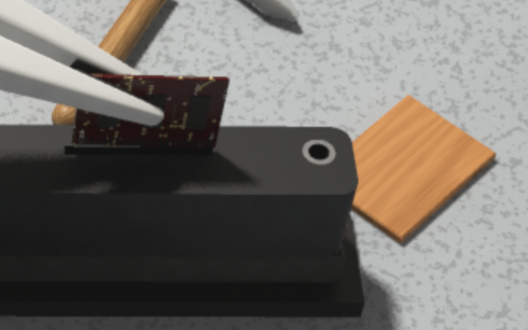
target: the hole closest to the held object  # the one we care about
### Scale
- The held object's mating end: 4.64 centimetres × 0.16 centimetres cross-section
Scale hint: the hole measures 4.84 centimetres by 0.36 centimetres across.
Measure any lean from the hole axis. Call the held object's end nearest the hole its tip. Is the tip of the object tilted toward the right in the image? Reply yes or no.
no
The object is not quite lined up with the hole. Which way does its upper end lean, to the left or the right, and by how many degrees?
To the right, 2°
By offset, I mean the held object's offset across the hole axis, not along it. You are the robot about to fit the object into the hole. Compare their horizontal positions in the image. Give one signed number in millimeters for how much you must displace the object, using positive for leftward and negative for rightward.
+1.3 mm
